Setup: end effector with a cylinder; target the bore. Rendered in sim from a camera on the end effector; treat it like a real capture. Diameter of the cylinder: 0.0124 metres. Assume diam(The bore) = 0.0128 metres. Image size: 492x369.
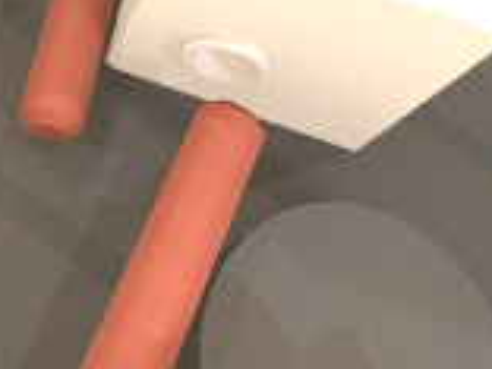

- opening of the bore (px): (223, 66)
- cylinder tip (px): (235, 113)
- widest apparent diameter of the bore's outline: 72 px
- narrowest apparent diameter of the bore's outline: 30 px
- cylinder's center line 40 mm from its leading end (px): (142, 331)
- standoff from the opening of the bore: 7.0 mm
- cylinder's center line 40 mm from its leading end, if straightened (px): (188, 353)
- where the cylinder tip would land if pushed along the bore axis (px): (242, 77)
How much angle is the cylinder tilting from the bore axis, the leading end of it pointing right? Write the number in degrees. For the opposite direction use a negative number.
11.0
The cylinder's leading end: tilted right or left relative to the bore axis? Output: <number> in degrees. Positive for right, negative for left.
11.0
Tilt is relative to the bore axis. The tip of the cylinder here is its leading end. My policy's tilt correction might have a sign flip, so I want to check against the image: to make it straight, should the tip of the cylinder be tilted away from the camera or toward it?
The tip should be tilted toward the camera.
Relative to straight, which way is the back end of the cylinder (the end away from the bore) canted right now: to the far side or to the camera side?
Camera side
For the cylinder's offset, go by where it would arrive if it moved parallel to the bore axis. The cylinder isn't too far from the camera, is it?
Yes, it is.
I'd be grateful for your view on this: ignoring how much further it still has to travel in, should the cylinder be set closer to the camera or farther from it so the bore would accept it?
closer
